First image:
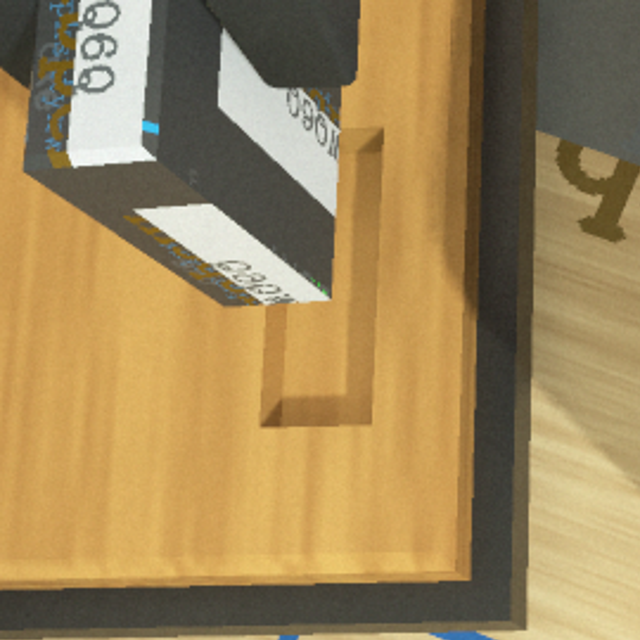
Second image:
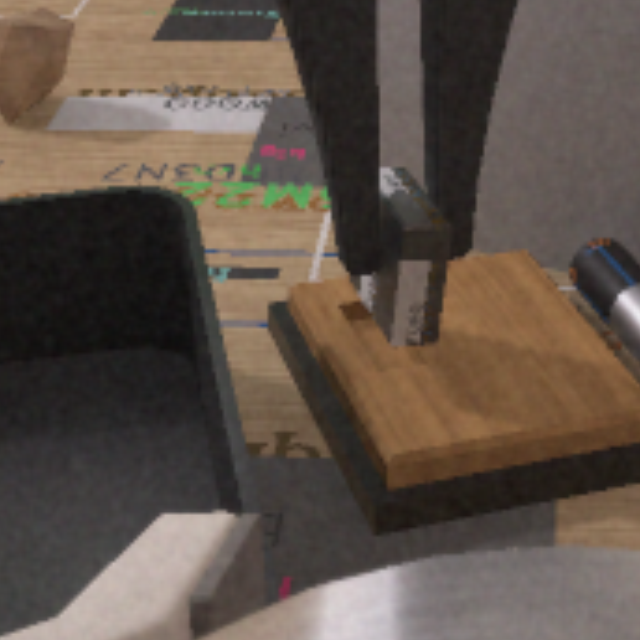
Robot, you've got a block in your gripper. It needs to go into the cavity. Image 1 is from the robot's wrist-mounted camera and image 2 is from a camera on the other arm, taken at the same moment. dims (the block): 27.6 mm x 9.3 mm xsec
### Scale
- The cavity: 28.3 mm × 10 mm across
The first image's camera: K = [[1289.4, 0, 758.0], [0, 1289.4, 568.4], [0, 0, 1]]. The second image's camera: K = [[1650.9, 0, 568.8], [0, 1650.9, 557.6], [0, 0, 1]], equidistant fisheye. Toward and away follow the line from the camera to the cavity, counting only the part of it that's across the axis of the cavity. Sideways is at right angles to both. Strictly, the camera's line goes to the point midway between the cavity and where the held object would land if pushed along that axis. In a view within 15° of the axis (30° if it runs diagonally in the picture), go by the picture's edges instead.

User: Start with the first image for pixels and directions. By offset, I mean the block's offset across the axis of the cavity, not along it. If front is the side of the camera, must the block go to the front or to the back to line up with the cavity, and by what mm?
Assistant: To the front, 6 mm.
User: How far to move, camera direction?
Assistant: 6 mm toward the camera.
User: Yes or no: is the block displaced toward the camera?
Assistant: No
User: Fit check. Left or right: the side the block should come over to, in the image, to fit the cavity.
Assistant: Left
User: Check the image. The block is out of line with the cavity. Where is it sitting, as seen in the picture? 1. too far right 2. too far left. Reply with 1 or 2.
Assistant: 1
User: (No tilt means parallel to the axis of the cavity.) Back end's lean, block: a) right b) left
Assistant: b
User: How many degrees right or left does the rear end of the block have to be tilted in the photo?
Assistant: 5° right.
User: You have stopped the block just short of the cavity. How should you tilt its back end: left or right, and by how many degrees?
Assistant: Right, 5°
